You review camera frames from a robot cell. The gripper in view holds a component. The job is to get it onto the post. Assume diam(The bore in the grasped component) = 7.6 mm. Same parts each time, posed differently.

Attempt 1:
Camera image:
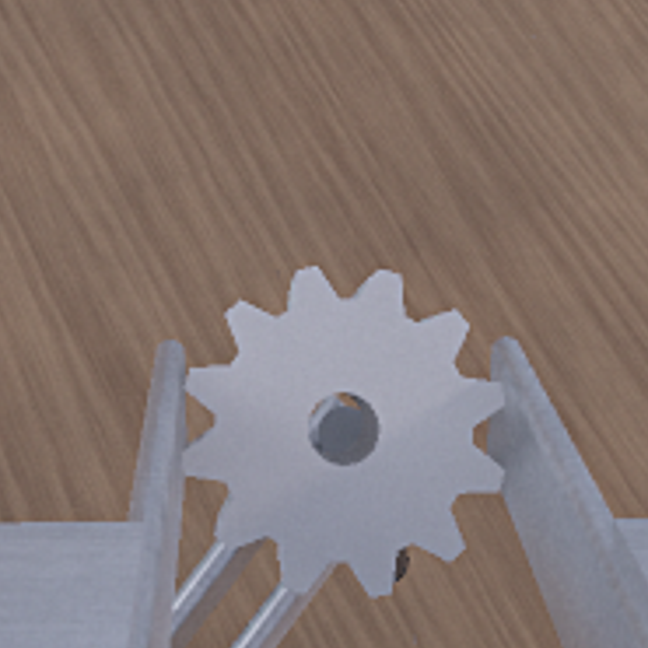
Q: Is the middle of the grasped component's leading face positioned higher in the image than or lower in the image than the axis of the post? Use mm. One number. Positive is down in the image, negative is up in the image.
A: -0.2
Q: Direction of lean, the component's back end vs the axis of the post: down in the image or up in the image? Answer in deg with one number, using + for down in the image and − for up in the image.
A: 13

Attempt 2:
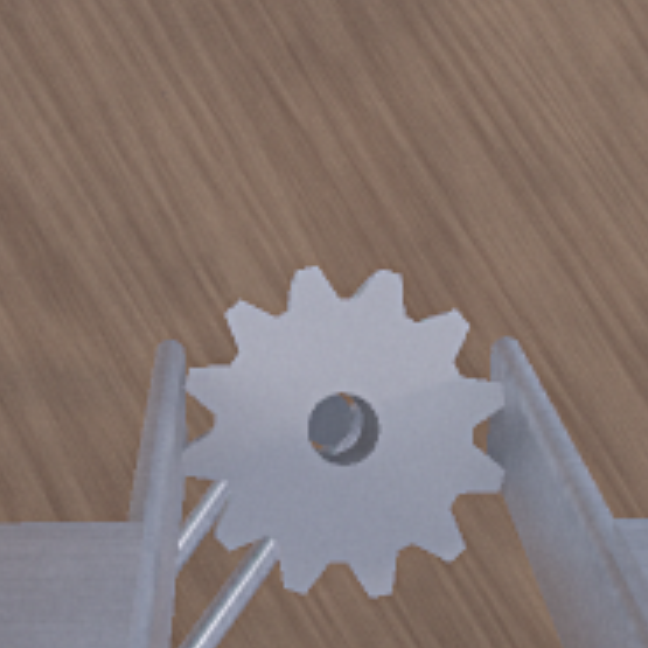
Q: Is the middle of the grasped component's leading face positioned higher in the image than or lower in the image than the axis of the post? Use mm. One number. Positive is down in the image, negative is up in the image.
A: 0.0
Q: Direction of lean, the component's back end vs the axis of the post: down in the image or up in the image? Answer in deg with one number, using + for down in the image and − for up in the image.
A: 0

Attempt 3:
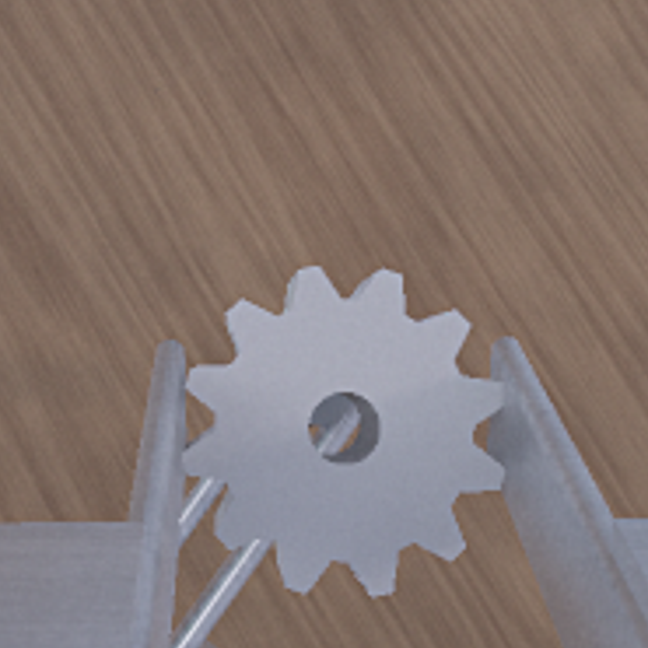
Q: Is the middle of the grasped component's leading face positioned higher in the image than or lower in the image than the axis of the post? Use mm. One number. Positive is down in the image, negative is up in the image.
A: 2.4
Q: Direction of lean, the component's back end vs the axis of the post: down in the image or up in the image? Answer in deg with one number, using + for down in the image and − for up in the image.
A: 0

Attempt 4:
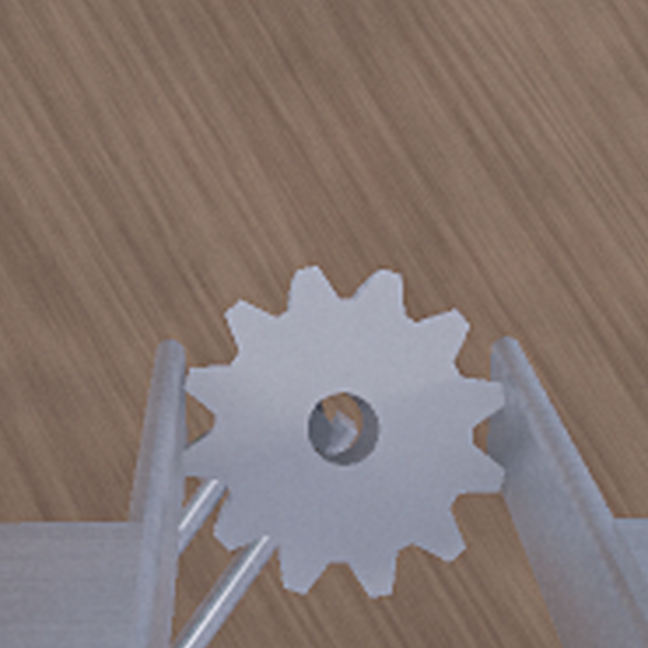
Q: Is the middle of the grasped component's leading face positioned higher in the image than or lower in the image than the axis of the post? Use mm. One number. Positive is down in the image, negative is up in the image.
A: -1.8
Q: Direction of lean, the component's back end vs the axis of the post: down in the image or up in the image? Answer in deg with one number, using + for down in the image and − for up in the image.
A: 0

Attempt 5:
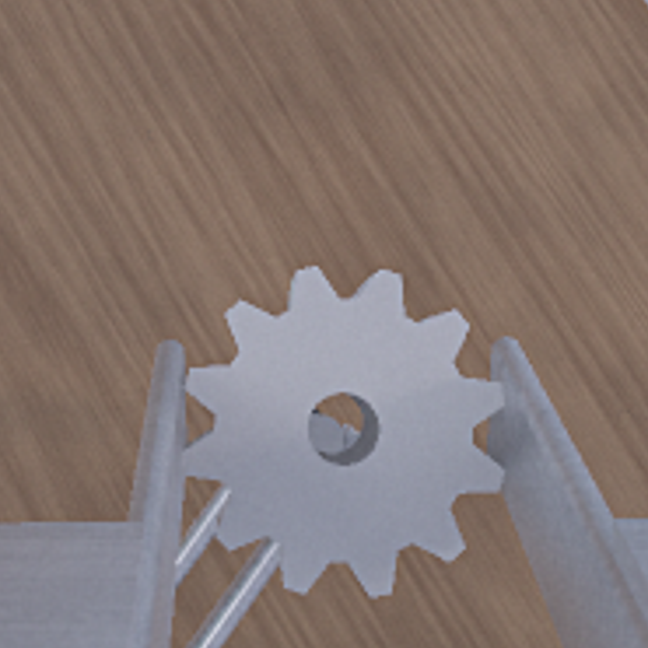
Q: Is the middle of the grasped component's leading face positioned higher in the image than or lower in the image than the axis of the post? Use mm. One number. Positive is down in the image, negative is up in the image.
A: -2.5
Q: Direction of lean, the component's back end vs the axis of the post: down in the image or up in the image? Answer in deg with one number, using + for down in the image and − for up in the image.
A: 2

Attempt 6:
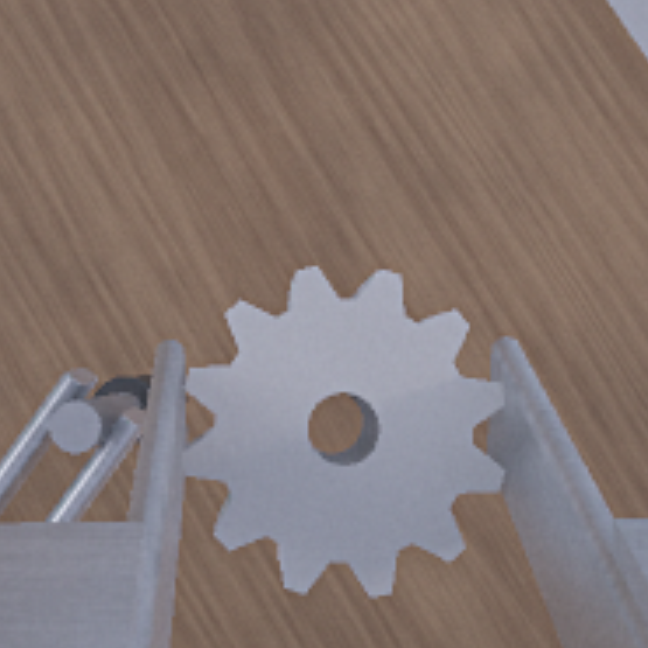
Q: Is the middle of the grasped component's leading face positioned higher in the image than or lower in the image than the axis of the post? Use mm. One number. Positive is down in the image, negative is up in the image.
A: -1.2
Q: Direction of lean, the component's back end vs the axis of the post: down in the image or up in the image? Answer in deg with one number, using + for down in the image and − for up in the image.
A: 0

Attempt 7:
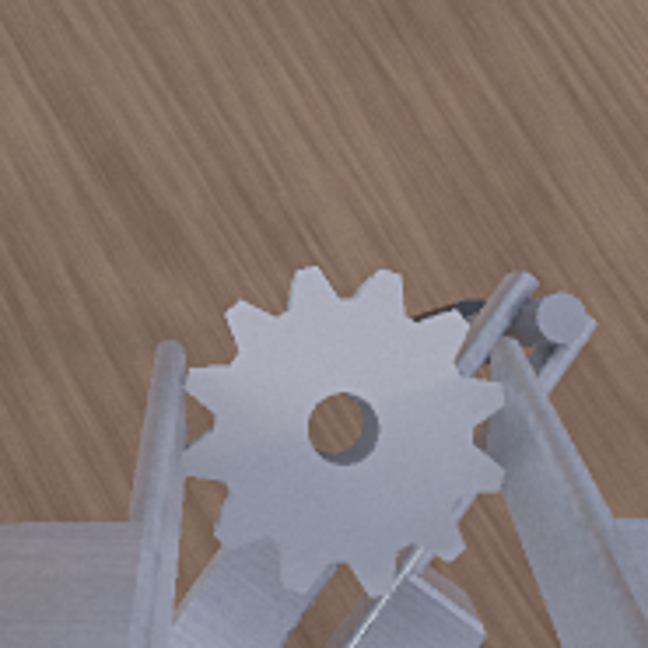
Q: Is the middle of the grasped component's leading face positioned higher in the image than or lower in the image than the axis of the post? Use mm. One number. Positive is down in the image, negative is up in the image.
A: 13.1
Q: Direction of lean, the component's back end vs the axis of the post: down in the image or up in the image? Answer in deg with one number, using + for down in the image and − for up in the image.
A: 0

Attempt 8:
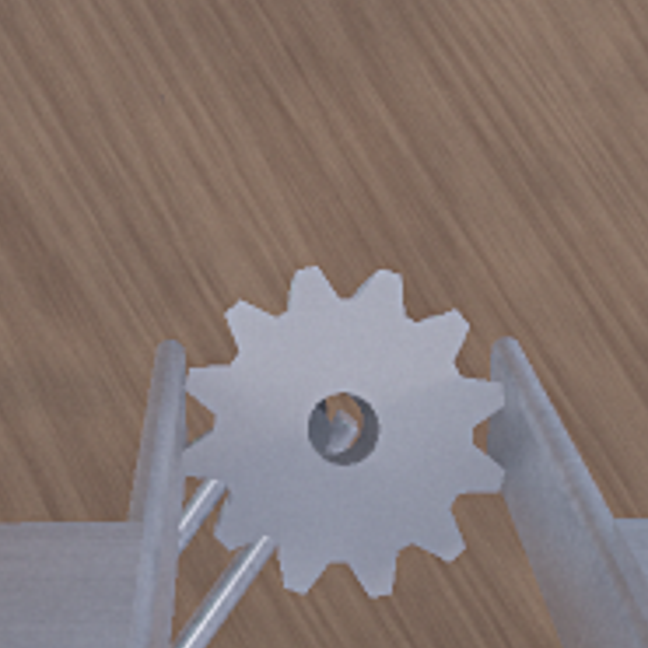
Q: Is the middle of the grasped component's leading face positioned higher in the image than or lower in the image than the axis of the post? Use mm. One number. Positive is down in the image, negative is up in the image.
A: -1.5
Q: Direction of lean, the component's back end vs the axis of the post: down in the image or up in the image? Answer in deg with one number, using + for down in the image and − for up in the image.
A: 0
